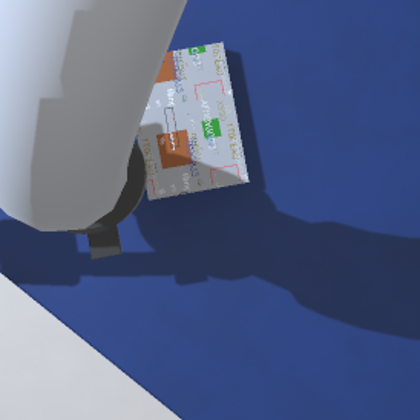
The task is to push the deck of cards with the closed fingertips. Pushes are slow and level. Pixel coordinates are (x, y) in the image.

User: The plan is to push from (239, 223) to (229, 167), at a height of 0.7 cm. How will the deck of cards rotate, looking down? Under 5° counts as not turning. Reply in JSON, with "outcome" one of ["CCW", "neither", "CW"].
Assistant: {"outcome": "CCW"}

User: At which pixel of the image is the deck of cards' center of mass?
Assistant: (185, 122)
